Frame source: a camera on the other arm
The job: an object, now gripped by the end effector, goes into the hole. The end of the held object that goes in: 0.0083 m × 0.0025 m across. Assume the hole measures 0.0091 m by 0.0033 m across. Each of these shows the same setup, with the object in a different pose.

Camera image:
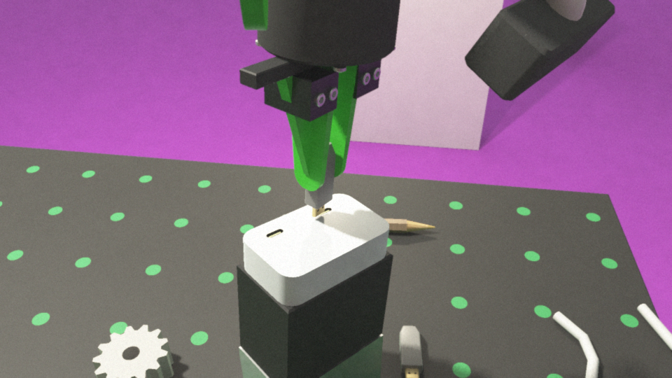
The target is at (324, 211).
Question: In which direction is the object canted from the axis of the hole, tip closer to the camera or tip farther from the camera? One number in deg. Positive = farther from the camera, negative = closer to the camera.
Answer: 0
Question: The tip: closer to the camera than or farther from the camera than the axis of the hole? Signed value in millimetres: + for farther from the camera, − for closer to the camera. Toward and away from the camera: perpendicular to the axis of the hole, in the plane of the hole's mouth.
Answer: -4
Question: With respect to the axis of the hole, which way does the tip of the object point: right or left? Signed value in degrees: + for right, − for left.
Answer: 0
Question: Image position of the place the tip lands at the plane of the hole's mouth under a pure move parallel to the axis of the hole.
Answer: (318, 216)

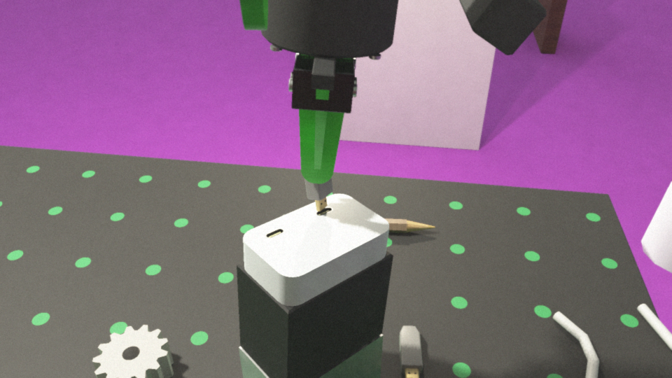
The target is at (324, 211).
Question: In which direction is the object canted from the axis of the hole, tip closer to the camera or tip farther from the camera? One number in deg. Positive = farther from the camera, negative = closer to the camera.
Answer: -10
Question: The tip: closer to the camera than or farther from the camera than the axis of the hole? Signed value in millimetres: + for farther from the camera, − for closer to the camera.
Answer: 1
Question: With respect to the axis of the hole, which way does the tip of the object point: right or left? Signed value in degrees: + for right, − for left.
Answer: 10
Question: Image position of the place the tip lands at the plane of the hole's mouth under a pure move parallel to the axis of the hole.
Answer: (321, 210)

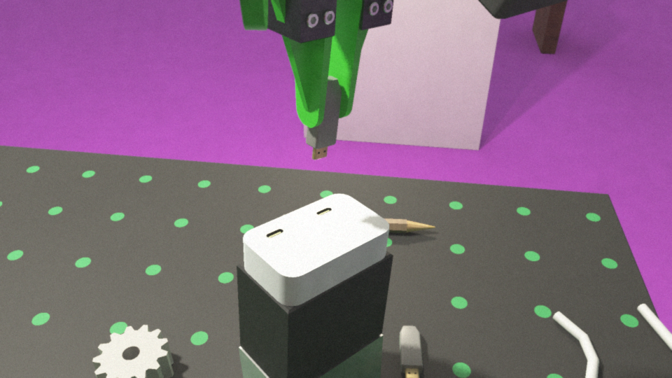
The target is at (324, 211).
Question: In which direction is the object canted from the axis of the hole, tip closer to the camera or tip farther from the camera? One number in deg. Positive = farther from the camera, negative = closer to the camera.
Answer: -4
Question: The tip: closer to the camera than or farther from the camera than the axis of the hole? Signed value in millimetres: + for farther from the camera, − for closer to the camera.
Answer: 1
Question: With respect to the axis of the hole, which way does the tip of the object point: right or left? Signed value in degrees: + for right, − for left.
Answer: -3
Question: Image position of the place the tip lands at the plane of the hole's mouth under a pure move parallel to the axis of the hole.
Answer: (316, 210)

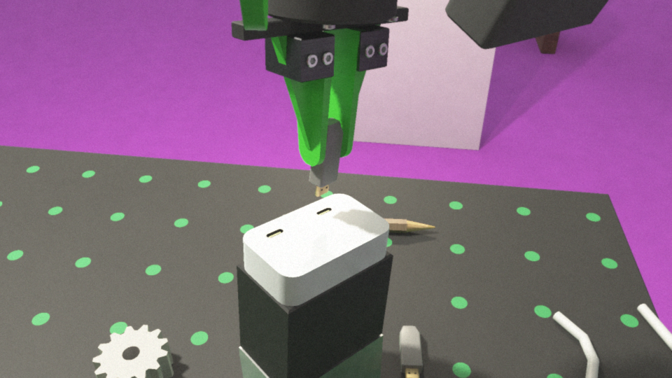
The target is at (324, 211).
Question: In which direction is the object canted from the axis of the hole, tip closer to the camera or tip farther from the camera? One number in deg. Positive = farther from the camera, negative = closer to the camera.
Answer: -2
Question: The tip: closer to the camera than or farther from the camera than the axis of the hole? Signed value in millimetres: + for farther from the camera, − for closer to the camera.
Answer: 0
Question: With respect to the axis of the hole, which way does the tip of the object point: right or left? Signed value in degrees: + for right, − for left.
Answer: -3
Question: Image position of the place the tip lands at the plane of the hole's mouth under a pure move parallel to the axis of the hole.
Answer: (320, 211)

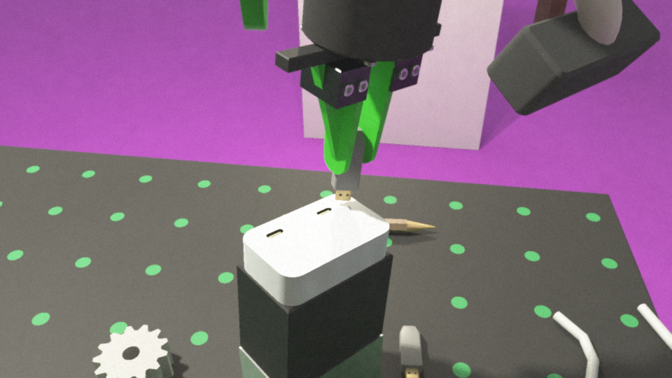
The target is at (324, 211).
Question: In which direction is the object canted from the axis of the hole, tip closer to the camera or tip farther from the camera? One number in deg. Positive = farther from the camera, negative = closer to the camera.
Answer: -8
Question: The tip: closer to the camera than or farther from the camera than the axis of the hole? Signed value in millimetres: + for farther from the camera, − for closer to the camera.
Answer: 8
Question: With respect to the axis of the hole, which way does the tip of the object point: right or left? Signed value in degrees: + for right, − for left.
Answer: -4
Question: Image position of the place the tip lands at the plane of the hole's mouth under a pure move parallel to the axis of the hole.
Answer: (342, 203)

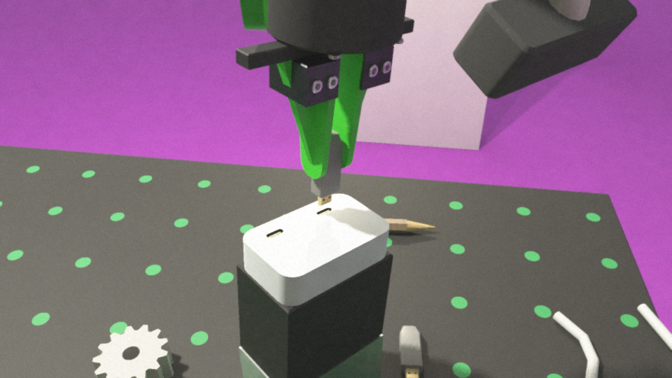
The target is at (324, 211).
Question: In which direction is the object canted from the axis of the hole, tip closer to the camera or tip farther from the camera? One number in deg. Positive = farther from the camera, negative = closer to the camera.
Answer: 0
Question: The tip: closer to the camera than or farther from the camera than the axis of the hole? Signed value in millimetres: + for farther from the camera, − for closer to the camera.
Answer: 0
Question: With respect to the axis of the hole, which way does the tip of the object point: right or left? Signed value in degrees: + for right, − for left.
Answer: 0
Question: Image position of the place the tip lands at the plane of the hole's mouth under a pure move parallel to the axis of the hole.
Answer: (324, 211)

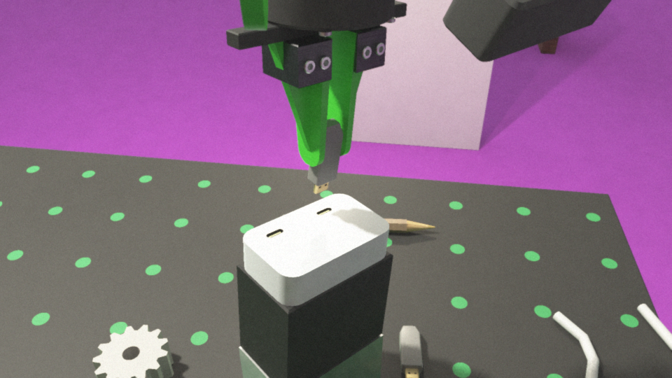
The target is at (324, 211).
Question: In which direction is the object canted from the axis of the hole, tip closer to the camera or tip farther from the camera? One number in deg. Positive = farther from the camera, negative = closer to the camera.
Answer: 4
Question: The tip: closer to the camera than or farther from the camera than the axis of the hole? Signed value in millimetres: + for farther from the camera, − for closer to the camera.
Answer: 2
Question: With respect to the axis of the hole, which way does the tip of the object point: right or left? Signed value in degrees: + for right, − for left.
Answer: -4
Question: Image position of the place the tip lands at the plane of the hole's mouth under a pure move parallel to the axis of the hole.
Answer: (319, 209)
